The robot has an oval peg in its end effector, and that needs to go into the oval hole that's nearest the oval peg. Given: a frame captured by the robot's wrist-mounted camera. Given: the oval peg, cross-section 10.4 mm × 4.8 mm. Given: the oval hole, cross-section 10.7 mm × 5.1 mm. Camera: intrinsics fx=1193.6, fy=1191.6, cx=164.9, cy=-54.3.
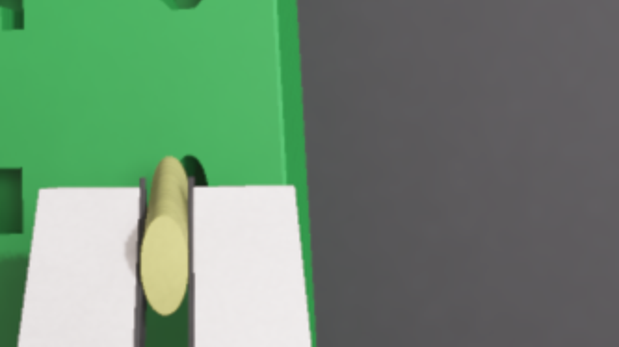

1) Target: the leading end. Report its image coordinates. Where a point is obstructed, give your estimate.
(169, 197)

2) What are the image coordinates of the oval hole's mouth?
(190, 195)

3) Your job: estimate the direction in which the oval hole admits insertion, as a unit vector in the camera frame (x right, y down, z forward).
[0.30, 0.17, 0.94]

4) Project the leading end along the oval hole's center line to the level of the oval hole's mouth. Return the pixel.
(190, 195)

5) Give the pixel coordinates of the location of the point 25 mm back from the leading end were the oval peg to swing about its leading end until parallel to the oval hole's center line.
(100, 204)

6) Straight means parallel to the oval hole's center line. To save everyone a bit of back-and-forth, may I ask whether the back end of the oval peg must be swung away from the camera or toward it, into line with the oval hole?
Away

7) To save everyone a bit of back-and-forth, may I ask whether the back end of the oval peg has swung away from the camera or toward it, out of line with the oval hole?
Toward

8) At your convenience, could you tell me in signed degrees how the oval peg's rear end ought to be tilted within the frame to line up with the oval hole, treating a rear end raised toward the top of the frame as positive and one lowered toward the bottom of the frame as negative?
+14.7°

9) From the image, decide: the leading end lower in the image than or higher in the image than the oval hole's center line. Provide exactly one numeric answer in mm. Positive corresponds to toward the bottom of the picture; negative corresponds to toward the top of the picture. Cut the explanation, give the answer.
0.0

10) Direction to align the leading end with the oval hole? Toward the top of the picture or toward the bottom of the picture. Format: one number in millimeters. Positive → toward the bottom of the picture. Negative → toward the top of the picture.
0.0

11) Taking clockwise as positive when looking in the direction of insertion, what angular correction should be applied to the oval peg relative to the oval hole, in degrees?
-3.4°

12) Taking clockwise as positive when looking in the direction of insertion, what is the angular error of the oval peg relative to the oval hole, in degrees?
3.4°

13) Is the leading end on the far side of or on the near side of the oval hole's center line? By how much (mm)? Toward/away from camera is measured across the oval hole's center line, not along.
0.0 mm
